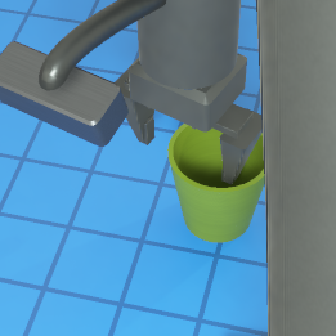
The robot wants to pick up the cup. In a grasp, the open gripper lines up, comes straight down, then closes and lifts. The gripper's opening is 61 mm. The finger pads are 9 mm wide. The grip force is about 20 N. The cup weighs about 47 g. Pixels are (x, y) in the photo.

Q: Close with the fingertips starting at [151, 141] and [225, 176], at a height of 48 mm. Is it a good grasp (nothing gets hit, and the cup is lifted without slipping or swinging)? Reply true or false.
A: true
